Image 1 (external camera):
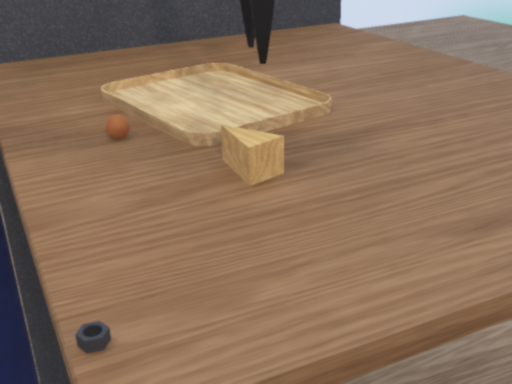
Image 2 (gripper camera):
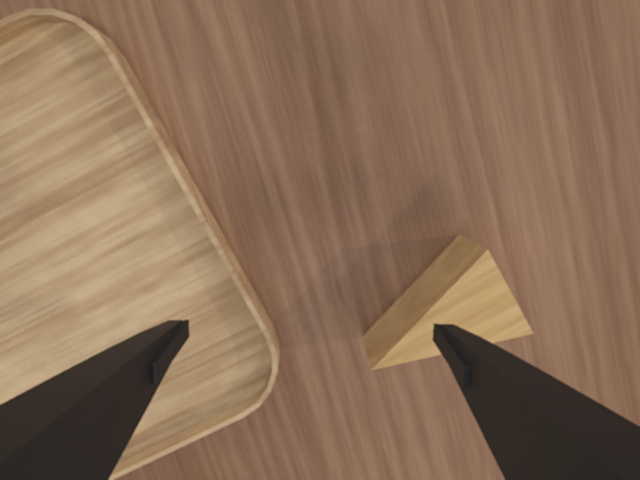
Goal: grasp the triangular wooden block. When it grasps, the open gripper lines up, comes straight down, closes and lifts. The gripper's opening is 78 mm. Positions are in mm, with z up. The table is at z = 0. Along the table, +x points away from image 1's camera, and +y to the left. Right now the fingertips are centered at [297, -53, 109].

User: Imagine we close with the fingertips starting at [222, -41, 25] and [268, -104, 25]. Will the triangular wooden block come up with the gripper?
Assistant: No
